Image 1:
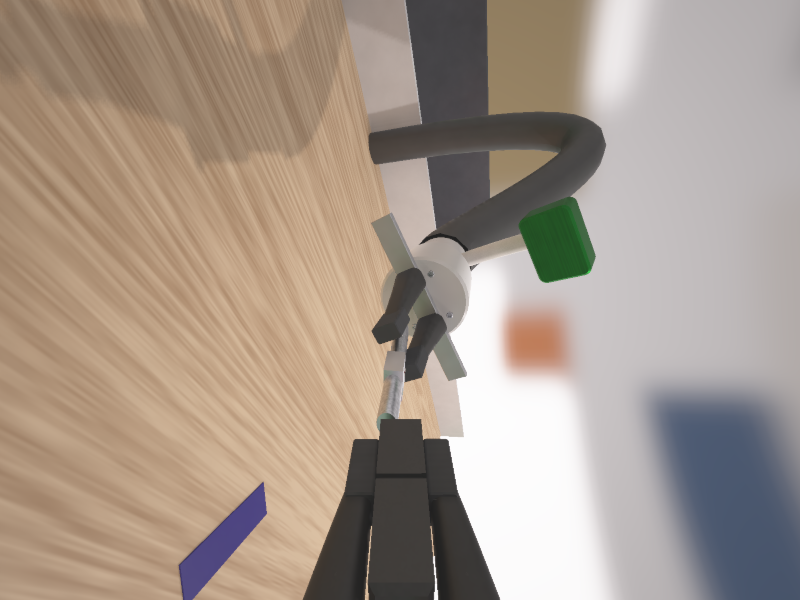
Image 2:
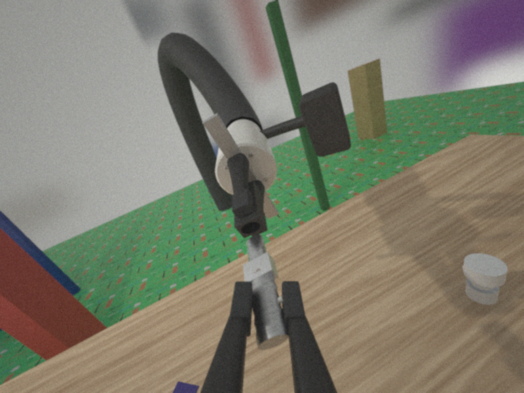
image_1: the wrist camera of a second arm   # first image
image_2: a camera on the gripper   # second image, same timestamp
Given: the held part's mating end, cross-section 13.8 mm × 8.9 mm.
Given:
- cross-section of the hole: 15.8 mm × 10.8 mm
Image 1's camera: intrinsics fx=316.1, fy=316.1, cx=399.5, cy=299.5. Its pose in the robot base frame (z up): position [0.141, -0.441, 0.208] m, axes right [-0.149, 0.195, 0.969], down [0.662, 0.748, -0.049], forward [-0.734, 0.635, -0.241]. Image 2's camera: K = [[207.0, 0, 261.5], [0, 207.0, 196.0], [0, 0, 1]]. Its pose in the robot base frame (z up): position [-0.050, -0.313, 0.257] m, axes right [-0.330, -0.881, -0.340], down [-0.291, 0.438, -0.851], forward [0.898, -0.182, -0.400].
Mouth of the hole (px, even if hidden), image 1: (401, 438)
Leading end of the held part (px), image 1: (386, 424)
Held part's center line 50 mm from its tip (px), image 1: (398, 350)
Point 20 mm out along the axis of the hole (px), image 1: (400, 403)
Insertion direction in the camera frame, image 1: [0.00, 0.37, -0.93]
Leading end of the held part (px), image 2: (254, 240)
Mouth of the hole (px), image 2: (250, 228)
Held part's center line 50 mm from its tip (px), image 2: (265, 301)
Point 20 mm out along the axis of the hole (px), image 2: (252, 248)
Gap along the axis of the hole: 8 mm
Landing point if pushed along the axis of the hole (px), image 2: (254, 232)
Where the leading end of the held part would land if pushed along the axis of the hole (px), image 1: (385, 439)
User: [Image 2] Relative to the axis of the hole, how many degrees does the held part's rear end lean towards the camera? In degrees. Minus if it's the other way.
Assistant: +7
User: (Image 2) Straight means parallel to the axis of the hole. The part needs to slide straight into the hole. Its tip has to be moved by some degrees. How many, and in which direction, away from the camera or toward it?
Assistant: 7 degrees, toward the camera.
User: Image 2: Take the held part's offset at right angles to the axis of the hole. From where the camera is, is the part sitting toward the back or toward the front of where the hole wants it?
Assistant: back
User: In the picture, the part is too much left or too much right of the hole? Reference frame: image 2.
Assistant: Too much right
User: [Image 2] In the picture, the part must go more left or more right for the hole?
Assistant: More left
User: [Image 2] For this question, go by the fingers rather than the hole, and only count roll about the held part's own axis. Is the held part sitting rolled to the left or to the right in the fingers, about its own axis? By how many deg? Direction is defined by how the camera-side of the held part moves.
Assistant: Left, 29 deg
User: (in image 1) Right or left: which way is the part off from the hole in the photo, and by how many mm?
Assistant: Left, 6 mm
